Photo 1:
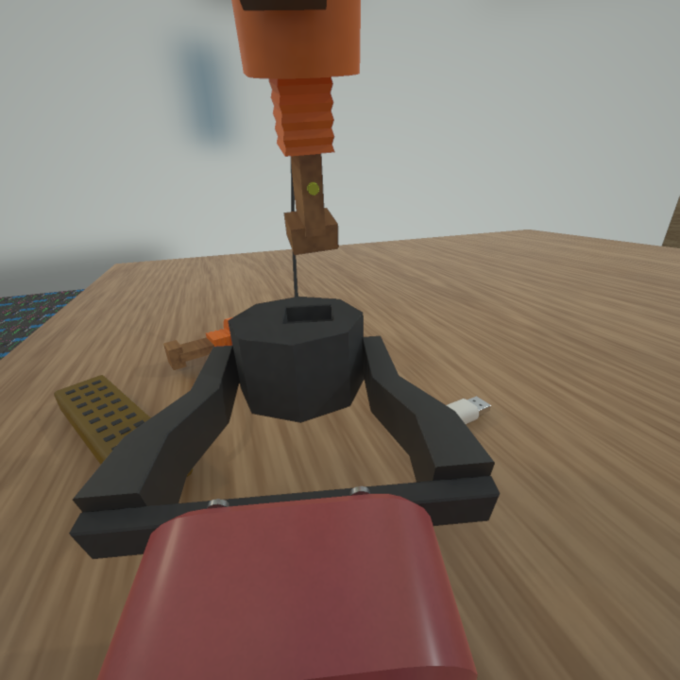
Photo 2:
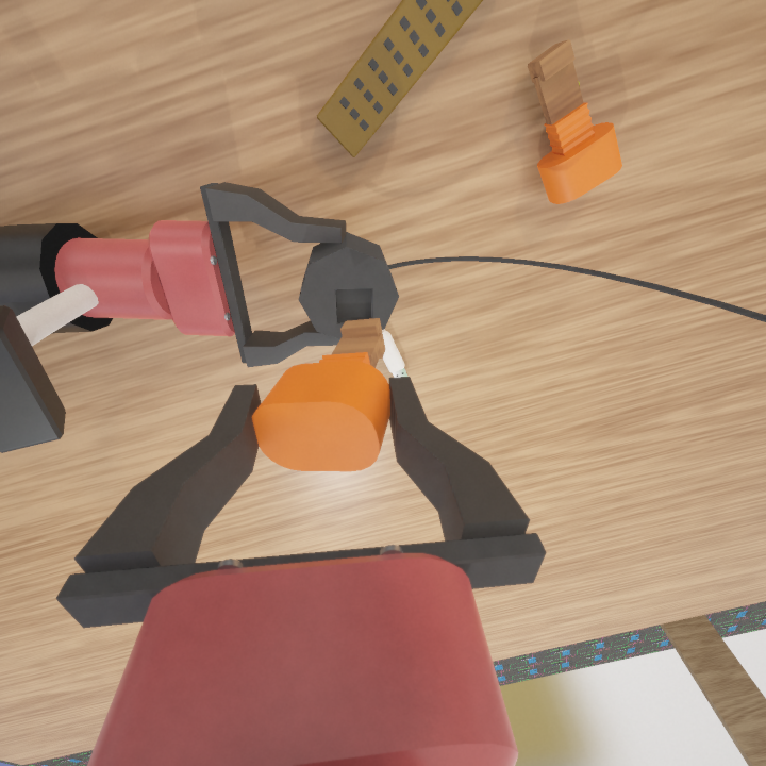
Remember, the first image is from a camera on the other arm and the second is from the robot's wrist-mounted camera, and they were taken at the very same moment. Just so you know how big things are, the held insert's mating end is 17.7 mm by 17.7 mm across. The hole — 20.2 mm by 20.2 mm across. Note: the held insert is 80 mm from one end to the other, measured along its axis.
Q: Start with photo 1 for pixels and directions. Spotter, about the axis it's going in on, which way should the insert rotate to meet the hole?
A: Clockwise

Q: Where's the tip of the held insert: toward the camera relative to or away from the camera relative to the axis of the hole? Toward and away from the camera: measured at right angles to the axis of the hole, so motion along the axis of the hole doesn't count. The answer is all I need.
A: Away

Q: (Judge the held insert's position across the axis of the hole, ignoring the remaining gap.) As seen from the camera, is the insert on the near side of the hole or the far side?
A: far

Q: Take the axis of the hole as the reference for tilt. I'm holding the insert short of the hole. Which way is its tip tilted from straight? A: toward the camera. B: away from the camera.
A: B

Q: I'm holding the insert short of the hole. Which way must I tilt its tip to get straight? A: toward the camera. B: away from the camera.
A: A

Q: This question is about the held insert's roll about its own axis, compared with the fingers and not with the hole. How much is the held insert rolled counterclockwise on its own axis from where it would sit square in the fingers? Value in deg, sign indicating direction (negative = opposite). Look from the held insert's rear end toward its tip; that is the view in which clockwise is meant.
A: 10.8

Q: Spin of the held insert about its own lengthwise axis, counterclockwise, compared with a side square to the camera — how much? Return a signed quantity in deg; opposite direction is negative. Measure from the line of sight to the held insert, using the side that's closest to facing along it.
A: 9.9

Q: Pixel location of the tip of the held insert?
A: (311, 243)

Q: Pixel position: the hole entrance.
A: (308, 313)

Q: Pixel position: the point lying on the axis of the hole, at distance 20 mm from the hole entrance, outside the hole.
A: (304, 266)

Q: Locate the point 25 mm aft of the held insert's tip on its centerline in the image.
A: (306, 176)

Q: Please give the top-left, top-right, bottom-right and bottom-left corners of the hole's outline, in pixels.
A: (285, 306), (330, 304), (333, 320), (282, 323)

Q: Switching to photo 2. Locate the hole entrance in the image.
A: (354, 306)

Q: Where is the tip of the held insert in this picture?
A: (366, 334)

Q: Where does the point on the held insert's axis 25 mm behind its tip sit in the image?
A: (354, 359)

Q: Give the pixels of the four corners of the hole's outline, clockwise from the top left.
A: (335, 290), (371, 288), (372, 322), (337, 323)

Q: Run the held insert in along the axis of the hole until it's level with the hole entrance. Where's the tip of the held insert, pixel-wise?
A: (363, 312)

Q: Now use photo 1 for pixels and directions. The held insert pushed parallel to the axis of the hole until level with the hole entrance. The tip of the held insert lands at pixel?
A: (316, 308)

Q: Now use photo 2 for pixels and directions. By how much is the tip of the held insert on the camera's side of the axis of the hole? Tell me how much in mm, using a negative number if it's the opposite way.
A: -3.9

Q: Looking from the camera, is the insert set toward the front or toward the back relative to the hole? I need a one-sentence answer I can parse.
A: It is set toward the back.
